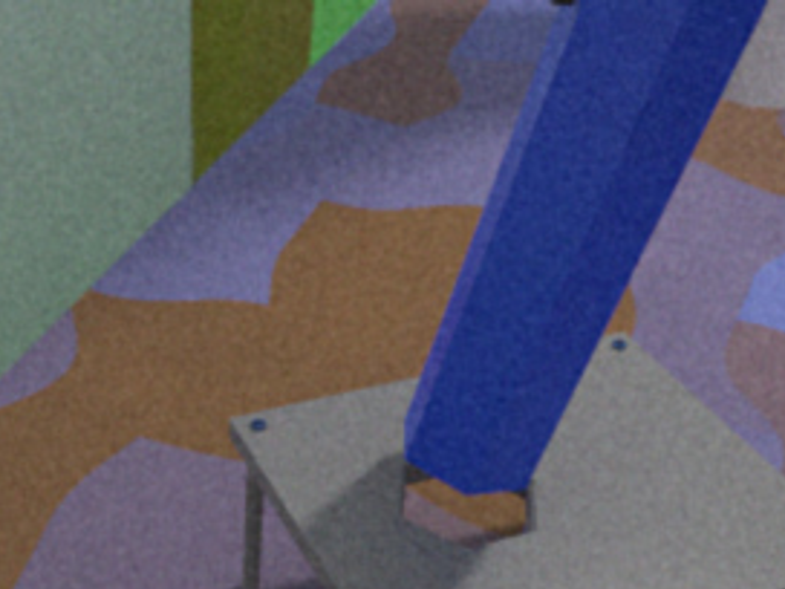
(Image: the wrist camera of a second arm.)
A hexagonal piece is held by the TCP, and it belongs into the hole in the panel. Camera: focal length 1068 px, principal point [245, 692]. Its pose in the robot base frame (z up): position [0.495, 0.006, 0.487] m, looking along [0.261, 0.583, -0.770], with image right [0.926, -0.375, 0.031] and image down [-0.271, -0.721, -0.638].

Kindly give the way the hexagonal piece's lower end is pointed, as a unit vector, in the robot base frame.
[-0.20, 0.01, -0.98]
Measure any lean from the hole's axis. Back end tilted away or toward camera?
away
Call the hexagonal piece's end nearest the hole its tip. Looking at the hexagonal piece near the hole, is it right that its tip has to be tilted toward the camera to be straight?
No
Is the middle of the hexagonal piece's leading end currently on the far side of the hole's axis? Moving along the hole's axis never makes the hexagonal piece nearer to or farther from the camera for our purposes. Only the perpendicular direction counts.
Yes
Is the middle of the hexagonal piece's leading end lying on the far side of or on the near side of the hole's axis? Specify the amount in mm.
7 mm to the far side
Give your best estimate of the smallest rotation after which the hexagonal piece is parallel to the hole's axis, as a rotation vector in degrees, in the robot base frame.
[0, -11, 0]
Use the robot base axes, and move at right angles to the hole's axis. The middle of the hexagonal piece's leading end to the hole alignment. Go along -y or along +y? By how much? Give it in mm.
8 mm -y
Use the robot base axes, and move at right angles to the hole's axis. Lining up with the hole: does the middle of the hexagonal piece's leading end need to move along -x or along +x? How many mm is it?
2 mm -x
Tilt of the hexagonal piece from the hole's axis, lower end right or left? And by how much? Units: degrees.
9 degrees left
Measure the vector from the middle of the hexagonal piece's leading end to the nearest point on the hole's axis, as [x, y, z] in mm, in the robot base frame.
[-1.7, -7.8, 0.0]
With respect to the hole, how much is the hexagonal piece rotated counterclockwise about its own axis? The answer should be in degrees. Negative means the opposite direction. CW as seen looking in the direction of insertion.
2
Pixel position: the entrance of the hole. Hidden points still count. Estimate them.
[468, 497]
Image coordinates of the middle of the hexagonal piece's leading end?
[462, 457]
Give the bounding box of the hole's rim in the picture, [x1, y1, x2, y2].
[404, 454, 532, 544]
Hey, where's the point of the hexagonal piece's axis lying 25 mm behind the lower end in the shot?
[504, 361]
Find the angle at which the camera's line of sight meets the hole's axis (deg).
51
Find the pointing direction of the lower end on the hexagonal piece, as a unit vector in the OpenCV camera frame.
[-0.22, 0.67, 0.71]
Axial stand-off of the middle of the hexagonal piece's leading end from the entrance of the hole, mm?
5 mm
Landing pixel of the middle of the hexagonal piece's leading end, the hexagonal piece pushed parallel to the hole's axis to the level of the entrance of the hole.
[458, 475]
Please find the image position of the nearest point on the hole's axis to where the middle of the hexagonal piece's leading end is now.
[473, 479]
